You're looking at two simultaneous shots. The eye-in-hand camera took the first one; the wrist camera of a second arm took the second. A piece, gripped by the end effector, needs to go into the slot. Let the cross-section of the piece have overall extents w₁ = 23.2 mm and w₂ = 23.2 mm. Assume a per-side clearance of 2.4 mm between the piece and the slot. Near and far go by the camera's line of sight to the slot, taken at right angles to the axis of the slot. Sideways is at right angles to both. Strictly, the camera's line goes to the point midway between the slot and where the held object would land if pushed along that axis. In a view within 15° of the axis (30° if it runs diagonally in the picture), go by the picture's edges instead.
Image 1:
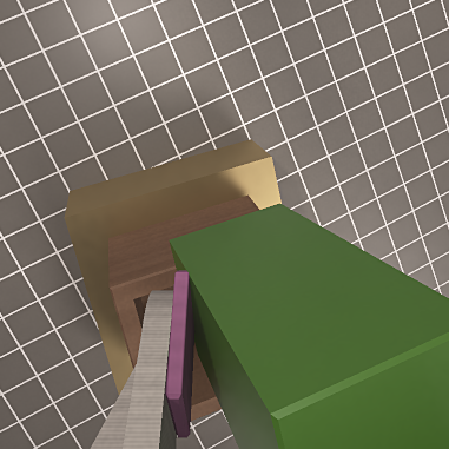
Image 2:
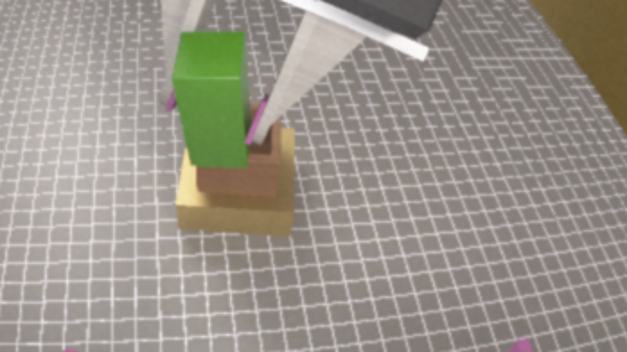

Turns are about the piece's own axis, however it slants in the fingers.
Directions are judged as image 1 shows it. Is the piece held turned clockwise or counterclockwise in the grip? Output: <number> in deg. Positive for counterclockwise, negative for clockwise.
14
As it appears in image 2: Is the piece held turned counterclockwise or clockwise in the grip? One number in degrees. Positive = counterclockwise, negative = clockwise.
14
